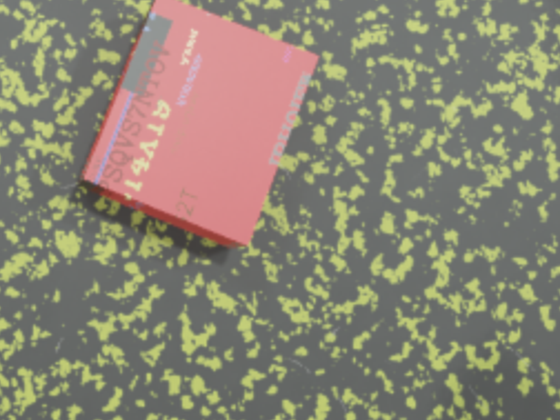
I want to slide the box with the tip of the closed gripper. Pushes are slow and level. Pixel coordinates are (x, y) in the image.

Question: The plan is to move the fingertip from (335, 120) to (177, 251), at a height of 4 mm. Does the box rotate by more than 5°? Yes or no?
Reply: Yes
